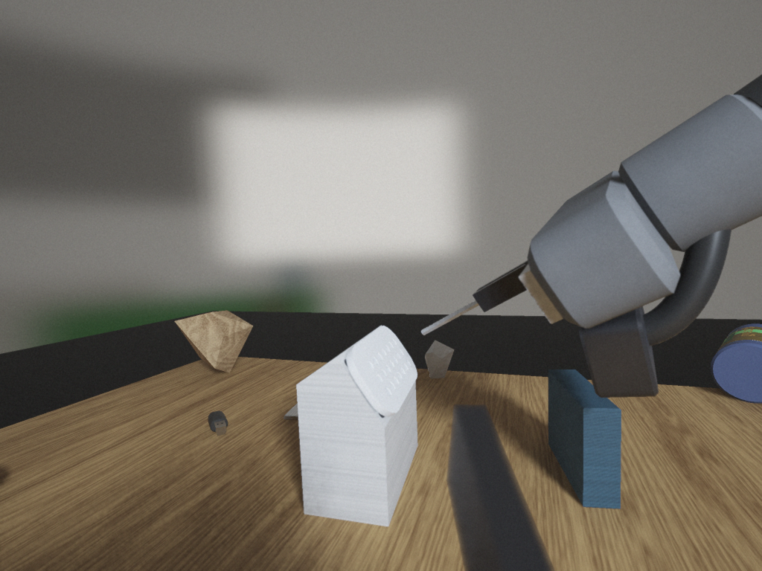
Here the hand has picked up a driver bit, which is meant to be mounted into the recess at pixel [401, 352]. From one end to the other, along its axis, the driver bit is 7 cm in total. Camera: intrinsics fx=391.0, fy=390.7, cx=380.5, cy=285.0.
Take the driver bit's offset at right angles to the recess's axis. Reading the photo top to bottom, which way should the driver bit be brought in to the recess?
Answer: Toward the bottom
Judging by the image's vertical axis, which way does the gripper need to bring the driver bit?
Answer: Down
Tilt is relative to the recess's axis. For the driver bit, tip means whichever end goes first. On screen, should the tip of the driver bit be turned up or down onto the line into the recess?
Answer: down
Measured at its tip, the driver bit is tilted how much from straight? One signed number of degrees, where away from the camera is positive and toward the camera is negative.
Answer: +20°
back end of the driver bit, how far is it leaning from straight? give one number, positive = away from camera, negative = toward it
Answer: -20°
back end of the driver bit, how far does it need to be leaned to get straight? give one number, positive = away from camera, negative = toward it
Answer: +20°
